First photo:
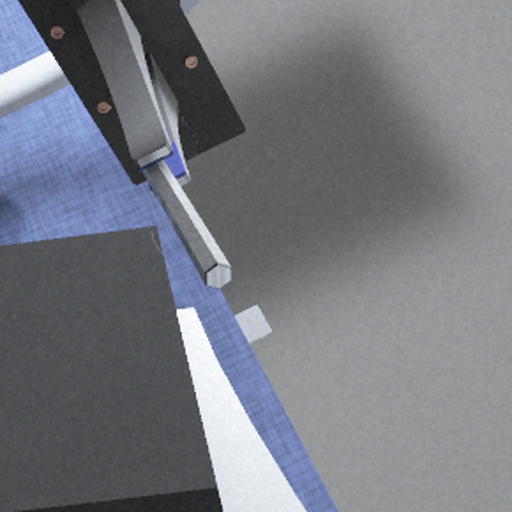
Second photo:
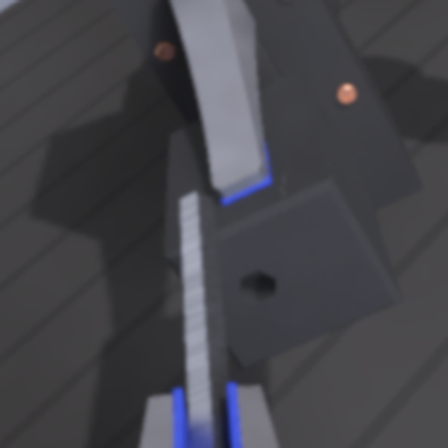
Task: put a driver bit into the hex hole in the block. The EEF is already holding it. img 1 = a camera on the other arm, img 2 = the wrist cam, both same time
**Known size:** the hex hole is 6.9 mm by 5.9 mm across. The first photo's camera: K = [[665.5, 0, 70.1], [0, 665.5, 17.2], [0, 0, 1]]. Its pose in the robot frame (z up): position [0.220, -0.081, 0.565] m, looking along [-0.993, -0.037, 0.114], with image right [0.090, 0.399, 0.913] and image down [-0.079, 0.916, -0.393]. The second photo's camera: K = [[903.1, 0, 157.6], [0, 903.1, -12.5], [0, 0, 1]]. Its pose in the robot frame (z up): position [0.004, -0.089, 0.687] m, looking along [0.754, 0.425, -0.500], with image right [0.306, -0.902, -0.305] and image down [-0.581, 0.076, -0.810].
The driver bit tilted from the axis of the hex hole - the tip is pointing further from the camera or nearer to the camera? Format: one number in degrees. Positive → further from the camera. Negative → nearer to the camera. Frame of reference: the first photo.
-1
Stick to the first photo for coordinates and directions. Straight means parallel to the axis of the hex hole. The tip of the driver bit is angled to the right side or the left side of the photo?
It is angled to the right side.
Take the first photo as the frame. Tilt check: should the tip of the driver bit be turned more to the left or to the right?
left
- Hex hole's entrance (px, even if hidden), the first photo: (93, 328)
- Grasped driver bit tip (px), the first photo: (218, 276)
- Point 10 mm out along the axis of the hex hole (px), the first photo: (91, 288)
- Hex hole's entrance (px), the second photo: (258, 287)
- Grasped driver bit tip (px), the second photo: (196, 204)
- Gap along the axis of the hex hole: 7.6 mm
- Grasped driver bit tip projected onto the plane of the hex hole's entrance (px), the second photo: (196, 179)
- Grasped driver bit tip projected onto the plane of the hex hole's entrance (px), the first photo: (228, 306)
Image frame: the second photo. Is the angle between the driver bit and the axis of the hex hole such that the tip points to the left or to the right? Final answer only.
Left
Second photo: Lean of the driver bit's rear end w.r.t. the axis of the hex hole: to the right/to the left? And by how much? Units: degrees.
2° right
